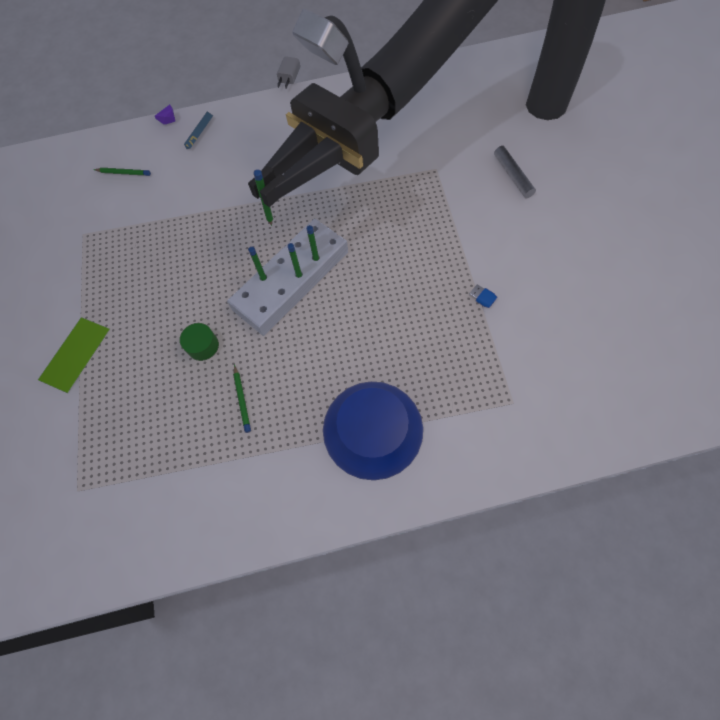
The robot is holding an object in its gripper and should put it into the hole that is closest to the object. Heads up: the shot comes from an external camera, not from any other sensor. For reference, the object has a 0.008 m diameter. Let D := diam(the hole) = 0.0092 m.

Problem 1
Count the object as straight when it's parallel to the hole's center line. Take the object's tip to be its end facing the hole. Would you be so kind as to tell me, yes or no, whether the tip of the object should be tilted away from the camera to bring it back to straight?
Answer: No
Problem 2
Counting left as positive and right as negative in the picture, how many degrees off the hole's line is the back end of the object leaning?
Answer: -2°
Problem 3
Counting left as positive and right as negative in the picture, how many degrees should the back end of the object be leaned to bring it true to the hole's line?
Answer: 2°
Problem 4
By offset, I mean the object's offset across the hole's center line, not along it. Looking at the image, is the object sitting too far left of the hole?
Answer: No
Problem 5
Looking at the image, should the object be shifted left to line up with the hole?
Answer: Yes
